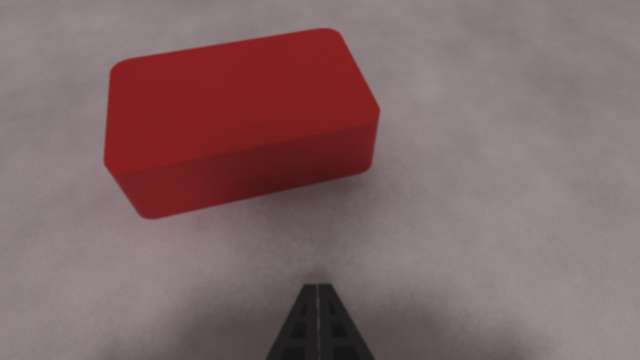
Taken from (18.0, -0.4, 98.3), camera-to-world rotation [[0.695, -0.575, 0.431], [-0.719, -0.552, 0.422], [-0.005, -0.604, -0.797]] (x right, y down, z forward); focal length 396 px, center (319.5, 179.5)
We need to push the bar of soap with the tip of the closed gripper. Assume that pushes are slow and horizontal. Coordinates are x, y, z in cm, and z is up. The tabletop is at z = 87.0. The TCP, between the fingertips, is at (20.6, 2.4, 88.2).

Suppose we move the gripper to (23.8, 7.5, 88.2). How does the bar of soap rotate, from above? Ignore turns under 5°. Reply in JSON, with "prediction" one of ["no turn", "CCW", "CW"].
{"prediction": "CCW"}
